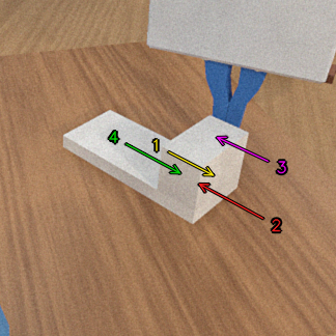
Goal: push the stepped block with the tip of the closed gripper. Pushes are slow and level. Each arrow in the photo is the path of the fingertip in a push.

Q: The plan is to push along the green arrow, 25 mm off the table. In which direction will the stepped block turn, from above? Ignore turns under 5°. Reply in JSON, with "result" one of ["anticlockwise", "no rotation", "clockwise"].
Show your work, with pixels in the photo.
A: The push goes from (126, 144) to (179, 172).
In the photo, it goes mostly right.
The center of mass is at (169, 160). Projected to the push's height, it's at (171, 149).
The push's line passes below the center of mass.
Pushing right, below the center of mass, turns it counterclockwise.
Answer: {"result": "anticlockwise"}
